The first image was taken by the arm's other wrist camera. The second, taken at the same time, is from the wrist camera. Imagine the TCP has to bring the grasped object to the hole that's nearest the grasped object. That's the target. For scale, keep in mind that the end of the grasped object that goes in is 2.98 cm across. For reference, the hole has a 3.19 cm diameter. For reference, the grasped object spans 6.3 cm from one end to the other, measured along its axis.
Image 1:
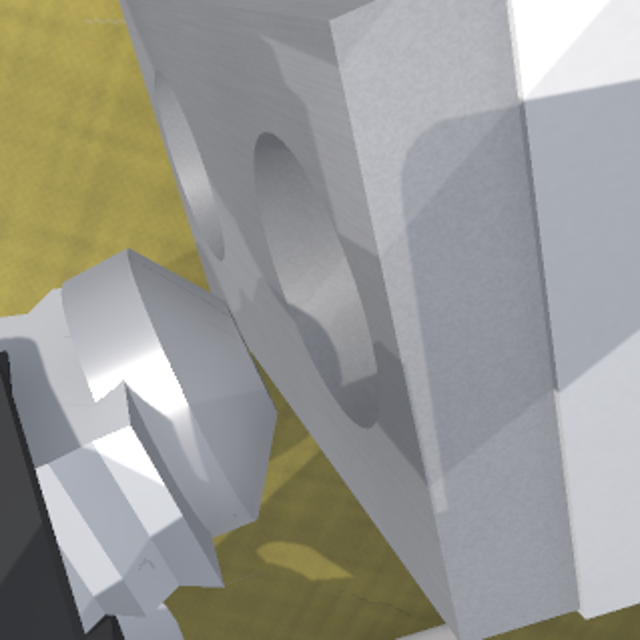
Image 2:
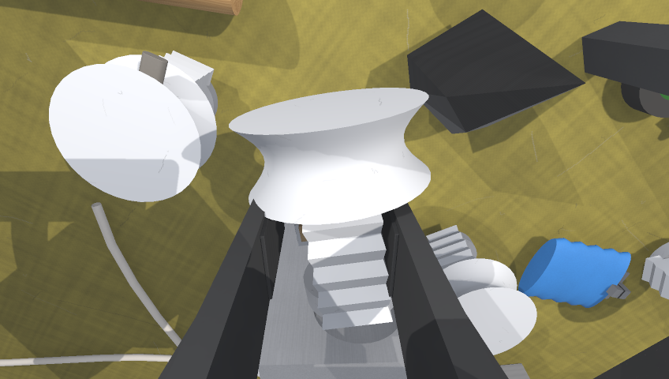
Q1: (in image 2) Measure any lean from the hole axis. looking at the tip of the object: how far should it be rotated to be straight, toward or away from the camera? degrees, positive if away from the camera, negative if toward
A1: +4°
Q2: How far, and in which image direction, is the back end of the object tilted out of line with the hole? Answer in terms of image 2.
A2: 8° to the left
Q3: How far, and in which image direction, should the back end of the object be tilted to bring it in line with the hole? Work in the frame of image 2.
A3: 8° to the right
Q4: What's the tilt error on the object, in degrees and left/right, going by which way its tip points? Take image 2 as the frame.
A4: 8° right
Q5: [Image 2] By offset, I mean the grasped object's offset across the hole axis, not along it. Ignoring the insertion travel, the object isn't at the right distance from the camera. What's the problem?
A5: It's too close to the camera.
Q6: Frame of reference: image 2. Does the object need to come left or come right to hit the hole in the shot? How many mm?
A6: Right, 0.7 mm
